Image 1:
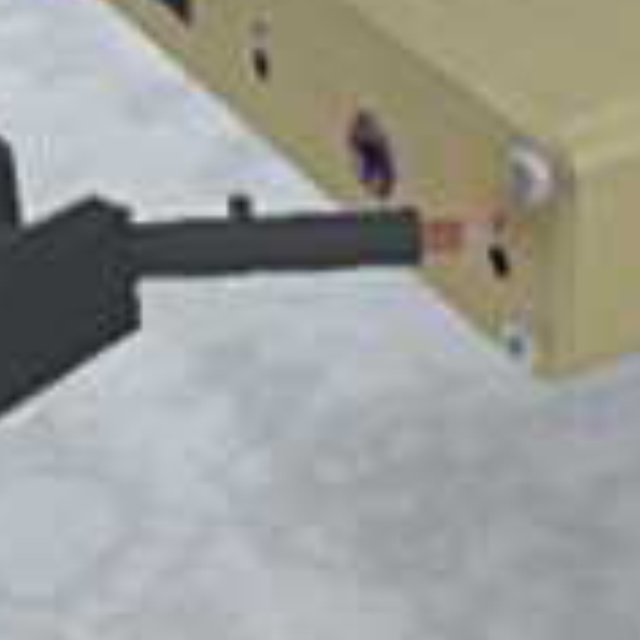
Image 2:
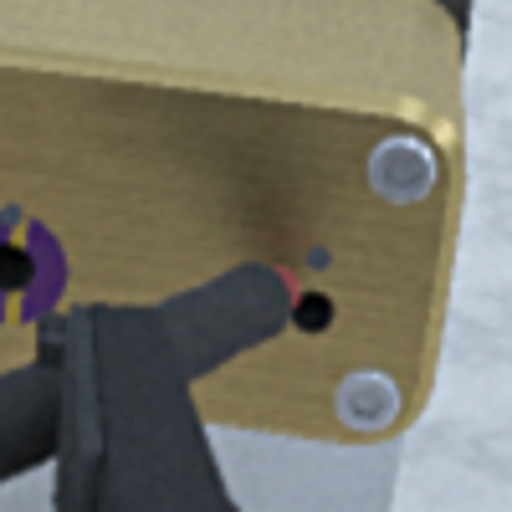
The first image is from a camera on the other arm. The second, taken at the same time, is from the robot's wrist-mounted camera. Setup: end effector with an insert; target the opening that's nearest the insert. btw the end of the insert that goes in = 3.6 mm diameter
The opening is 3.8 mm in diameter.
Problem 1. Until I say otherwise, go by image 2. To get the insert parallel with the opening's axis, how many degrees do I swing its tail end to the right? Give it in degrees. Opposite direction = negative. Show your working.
Tip at (281,288)
30 mm back along its center line: (83,388)
If it were straight, that would be at (239,449)
The difference has a component of 166.8 px to the left
At about 15.13 px/mm, that's 166.8 / 15.13 = 11.0 mm
Its tail end leans asin(11.0 / 30) = 22° that way, so its tip points to the right
Final answer: 22

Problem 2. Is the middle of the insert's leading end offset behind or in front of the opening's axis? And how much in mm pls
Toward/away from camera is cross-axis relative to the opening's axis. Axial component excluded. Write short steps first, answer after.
Image 2: tip at (281,288), opening at (312,312)
Image 1: tip at (460,235), opening at (499,262)
Let g be the gap along the axis, d the offset away from image 2's camera, and s the offset to the right in image 2
s ≈ -2.9 mm
In image 2 it looks -1.4 mm out along the axis: 0.37 g + 0.93 d + 0.02 s = -1.4
In image 1 it looks 2.9 mm out along the axis: 0.88 g + 0.33 d - 0.35 s = 2.9
Solving: g = 3.2 mm, d = -2.7 mm
Final answer: in front, 2.7 mm

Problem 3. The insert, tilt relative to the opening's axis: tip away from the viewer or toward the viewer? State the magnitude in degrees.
away, 1°
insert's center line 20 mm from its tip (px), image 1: (267,244)
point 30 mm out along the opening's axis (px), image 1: (243,349)
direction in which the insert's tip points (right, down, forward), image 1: [0.99, -0.05, 0.16]
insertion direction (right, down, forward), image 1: [0.86, -0.28, 0.43]
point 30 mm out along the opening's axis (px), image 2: (278,474)
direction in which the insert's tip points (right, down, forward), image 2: [0.61, -0.18, 0.77]
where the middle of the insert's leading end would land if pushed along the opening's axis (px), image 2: (284,274)
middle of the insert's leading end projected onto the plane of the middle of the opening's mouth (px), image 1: (485,226)
